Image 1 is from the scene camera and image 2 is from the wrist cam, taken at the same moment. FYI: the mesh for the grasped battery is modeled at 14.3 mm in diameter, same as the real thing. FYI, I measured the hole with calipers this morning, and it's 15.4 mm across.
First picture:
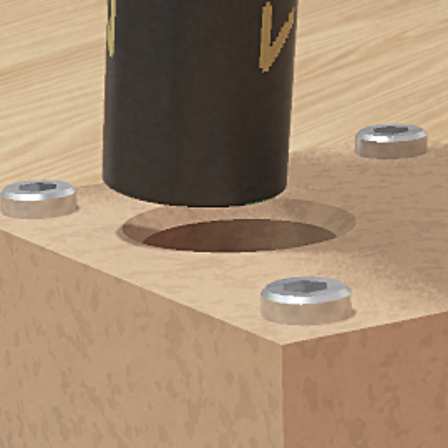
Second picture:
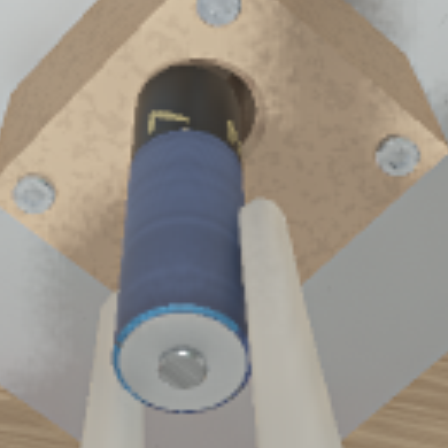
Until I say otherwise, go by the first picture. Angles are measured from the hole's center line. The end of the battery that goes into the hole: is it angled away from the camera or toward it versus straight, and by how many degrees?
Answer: Away from the camera, 3°
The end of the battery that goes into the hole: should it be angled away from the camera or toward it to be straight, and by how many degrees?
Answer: Toward the camera, 3°
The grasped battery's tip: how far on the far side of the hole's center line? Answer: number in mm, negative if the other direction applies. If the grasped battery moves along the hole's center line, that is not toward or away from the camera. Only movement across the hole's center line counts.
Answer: -1.3
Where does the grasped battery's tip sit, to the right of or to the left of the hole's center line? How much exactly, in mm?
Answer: left, 3.4 mm
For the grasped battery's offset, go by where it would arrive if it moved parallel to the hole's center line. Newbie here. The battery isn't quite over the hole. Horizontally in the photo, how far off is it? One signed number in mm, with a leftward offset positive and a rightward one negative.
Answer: +3.4 mm
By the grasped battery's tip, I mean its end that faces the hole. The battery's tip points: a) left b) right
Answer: a
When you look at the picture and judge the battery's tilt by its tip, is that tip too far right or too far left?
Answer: The tip is too far left.
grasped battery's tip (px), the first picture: (194, 185)
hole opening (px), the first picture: (238, 223)
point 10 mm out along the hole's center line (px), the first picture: (235, 95)
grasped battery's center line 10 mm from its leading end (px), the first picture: (200, 56)
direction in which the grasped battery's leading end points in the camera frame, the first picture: [-0.04, 0.91, 0.41]
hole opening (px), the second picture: (202, 117)
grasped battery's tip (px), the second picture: (186, 109)
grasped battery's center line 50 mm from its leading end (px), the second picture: (182, 363)
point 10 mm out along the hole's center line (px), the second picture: (204, 150)
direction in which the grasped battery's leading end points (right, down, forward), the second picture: [0.05, -0.45, 0.89]
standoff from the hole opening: 3.5 mm
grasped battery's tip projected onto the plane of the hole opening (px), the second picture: (186, 98)
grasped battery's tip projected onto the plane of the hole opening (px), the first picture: (195, 229)
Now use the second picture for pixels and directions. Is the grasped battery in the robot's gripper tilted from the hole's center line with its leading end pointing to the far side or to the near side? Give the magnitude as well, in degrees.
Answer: near side, 5°
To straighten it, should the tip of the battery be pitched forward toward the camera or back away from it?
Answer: The tip should be pitched back away from the camera.
